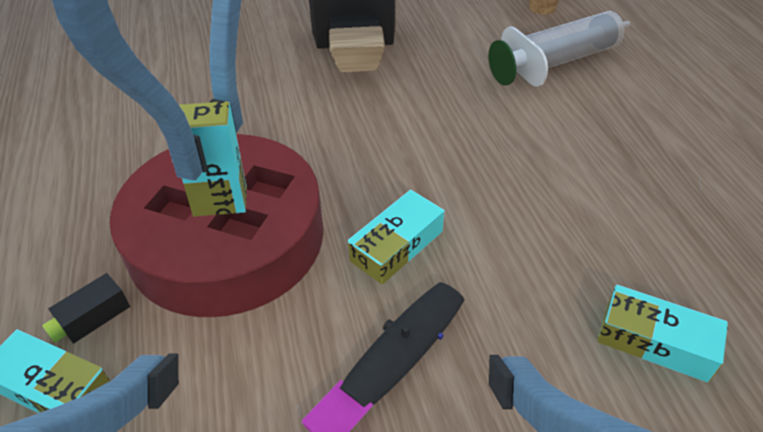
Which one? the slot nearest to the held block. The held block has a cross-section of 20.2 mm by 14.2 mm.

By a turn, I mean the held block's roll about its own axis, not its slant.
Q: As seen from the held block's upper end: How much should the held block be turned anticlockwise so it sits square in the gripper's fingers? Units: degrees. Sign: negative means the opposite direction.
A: -26
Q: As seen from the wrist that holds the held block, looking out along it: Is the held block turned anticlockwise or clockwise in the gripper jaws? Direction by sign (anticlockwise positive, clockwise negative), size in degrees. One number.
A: +26
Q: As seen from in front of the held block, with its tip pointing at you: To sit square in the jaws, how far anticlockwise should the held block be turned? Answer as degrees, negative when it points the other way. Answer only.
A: +26
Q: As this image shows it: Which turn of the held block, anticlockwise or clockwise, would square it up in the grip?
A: Clockwise
